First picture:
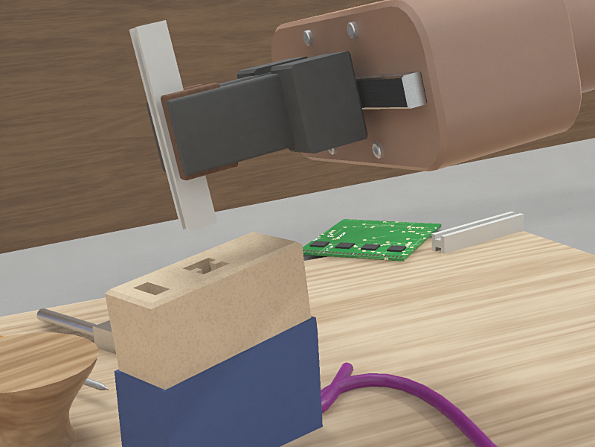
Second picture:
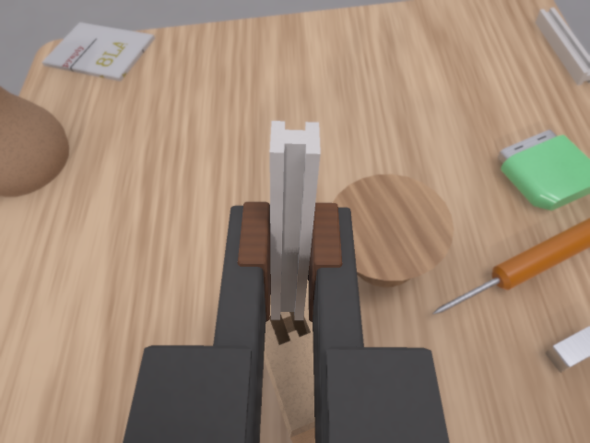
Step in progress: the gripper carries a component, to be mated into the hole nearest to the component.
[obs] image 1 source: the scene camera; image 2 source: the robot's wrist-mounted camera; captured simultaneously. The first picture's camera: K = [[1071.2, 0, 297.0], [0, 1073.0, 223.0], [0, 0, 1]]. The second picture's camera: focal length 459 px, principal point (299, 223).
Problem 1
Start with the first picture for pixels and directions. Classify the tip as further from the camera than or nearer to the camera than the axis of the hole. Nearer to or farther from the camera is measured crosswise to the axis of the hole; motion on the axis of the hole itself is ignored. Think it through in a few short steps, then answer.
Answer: The first picture: tip at (199, 225), hole at (206, 265)
The second picture: tip at (287, 305), hole at (289, 324)
Let g be the gap along the axis, d the offset away from the first picture's camera, and s the offset to the right in the first picture
s ≈ -0.2 mm
In the first picture it looks 12.1 mm out along the axis: 0.94 g + 0.33 d = 12.1
In the second picture it looks 1.1 mm across the axis (right is positive): 0.83 d - 0.55 s = 1.1
Solving: g = 12.5 mm, d = 1.2 mm
Answer: Further
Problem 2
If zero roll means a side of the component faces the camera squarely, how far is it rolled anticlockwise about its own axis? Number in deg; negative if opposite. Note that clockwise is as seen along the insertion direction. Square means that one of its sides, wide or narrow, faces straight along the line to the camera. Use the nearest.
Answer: 15
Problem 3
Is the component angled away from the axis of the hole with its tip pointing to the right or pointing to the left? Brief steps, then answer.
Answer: Tip at (199, 225)
50 mm back along its center line: (156, 60)
If it were straight, that would be at (173, 59)
The difference has a component of 16.8 px to the left
At about 3.5 px/mm, that's 16.8 / 3.5 = 4.8 mm
Its rear end leans asin(4.8 / 50) = 6° that way, so its tip points to the right
Answer: Right
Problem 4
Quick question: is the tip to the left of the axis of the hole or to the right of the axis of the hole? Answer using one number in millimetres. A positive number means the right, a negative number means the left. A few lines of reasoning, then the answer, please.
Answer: Tip at (199, 225), hole at (206, 265)
Gap along the axis ≈ 12.4 mm
Pushed straight in, it lands at (205, 264)
Its miss has a component of 0.7 px to the left
Scale that way ≈ 3.34 px/mm
Offset = 0.7 / 3.34 = 0.2 mm
Answer: -0.2
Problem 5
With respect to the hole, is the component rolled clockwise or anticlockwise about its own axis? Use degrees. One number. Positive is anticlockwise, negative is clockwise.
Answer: -20
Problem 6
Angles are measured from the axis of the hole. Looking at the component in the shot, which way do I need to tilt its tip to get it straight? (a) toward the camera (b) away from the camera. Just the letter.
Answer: b
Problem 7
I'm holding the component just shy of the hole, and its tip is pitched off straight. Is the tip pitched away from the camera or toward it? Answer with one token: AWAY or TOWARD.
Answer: TOWARD
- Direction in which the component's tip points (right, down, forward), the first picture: [0.23, 0.96, 0.17]
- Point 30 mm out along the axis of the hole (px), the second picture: (272, 273)
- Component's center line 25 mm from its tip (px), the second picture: (290, 253)
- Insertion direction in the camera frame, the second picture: [0.12, 0.60, 0.79]
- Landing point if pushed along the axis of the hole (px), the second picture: (293, 324)
